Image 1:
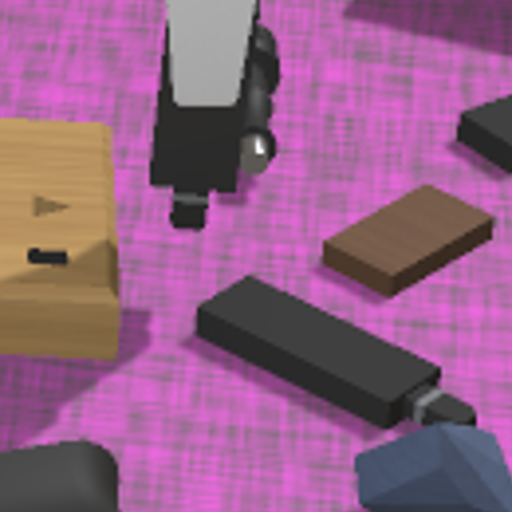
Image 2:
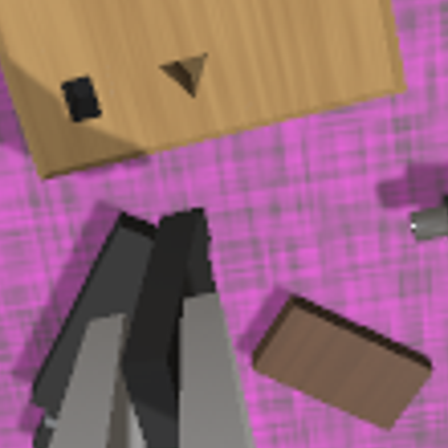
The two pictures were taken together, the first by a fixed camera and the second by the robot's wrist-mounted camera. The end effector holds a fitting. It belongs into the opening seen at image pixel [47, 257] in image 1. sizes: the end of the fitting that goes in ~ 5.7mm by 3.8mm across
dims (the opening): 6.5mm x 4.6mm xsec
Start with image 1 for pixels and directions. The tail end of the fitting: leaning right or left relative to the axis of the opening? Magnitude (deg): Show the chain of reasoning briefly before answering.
Tip at (187, 225)
20 mm back along its center line: (198, 132)
If it were straight, that would be at (197, 121)
The difference has a component of 2.0 px right
At about 6.31 px/mm, that's 2.0 / 6.31 = 0.3 mm
Its tail end leans asin(0.3 / 20) = 1° that way, so its tip points left
So: right, 1°
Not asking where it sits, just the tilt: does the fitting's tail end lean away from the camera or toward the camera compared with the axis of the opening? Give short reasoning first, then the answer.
Tip at (187, 225)
20 mm back along its center line: (198, 132)
If it were straight, that would be at (197, 121)
The difference has a component of 9.0 px toward the camera
At about 3.14 px/mm, that's 9.0 / 3.14 = 2.9 mm
Its tail end leans asin(2.9 / 20) = 8° that way, so its tip points away from the camera
So: toward
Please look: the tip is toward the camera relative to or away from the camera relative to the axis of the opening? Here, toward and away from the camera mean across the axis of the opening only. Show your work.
Image 1: tip at (187, 225), opening at (47, 257)
Image 2: tip at (196, 220), opening at (81, 99)
Let g be the gap along the axis, d the offset away from image 1's camera, and s the offset to the right in image 1
s ≈ 21.9 mm
In image 1 it looks 7.2 mm out along the axis: 0.84 g + 0.54 d - 0.01 s = 7.2
In image 2 it looks 19.4 mm across the axis (right is positive): 0.95 d + 0.32 s = 19.4
Solving: g = 0.4 mm, d = 13.0 mm
So: away
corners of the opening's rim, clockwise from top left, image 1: (27, 248), (67, 250), (68, 265), (27, 263)
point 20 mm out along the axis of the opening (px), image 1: (55, 153)
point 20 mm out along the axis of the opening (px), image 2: (74, 155)
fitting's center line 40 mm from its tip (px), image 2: (163, 372)
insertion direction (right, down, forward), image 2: [-0.01, -0.52, 0.86]
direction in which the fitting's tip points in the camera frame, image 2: [0.13, -0.55, 0.83]
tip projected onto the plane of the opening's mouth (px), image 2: (196, 219)
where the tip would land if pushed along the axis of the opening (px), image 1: (186, 227)
